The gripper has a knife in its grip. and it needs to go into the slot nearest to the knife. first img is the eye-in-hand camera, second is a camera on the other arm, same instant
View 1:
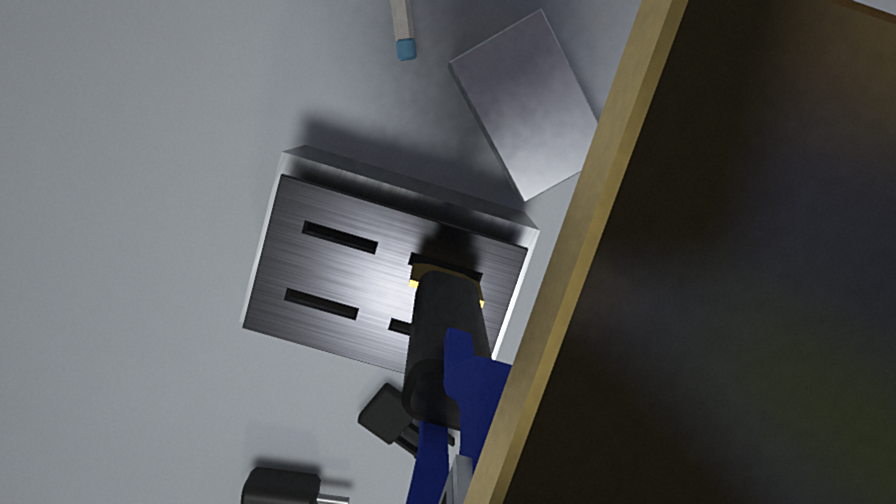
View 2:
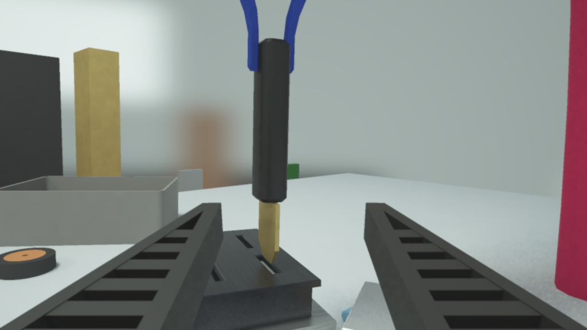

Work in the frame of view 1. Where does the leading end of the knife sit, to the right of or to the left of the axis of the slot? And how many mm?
0.0 mm
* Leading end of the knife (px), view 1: (445, 270)
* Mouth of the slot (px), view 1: (445, 268)
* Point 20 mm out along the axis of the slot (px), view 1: (445, 283)
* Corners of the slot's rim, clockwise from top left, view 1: (412, 254), (480, 274), (477, 283), (410, 263)
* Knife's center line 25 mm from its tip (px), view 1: (446, 289)
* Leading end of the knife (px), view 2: (267, 259)
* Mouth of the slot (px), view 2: (267, 263)
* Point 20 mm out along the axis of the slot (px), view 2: (268, 225)
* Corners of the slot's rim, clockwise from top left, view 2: (256, 255), (262, 255), (280, 272), (273, 273)
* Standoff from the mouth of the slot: 2.3 mm
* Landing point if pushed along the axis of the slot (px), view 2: (267, 263)
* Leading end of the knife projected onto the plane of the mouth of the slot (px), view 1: (445, 268)
